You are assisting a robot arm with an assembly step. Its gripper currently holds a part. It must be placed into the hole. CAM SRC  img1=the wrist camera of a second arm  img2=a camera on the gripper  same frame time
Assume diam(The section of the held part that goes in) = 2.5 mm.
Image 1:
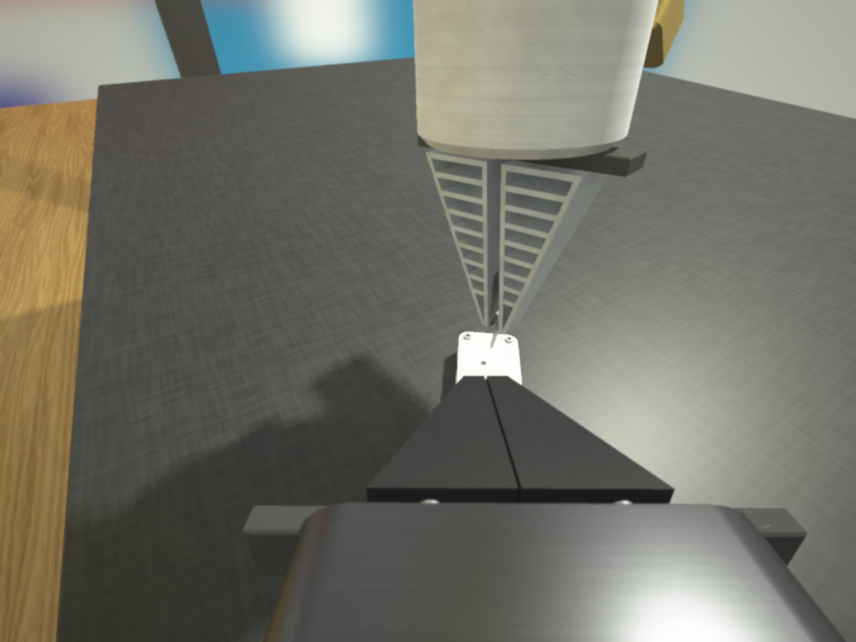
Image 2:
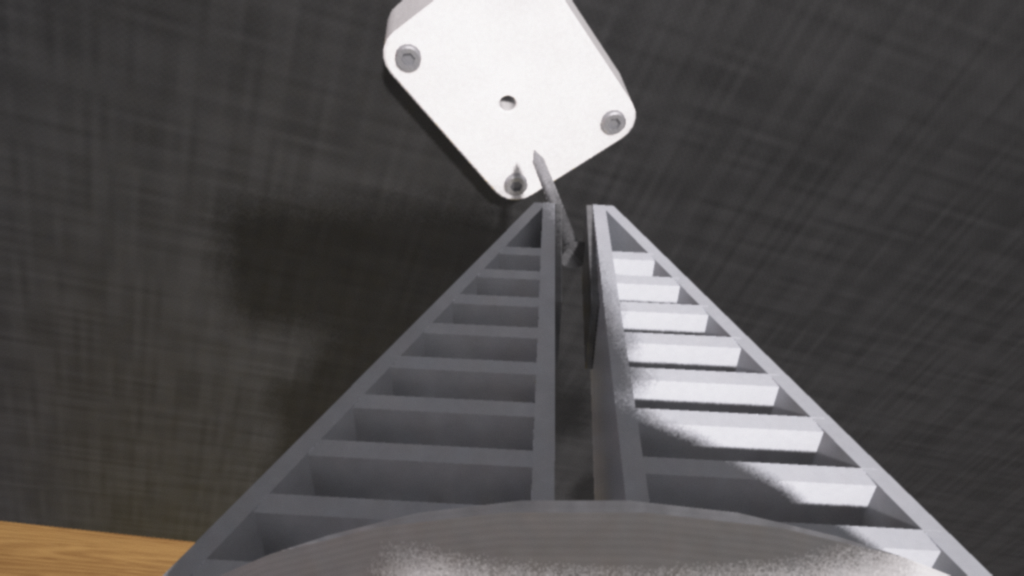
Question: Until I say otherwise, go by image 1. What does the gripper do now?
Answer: Swing the part's back end 4 degrees left and 9 degrees away from the camera, pivoting on its tip. Move the part 2.8 mm left and 3.9 mm away from the camera. Then guide it straight in.
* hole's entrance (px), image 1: (483, 362)
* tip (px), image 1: (490, 349)
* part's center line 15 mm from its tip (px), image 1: (495, 333)
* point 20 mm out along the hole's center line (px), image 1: (487, 339)
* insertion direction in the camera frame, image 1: [-0.01, 0.74, 0.67]
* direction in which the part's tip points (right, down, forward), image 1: [-0.05, 0.62, 0.79]
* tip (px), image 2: (534, 150)
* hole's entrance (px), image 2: (507, 104)
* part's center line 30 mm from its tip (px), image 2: (573, 250)
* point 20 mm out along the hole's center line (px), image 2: (514, 151)
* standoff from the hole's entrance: 16.4 mm
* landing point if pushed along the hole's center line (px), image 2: (527, 112)
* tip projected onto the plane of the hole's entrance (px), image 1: (487, 368)
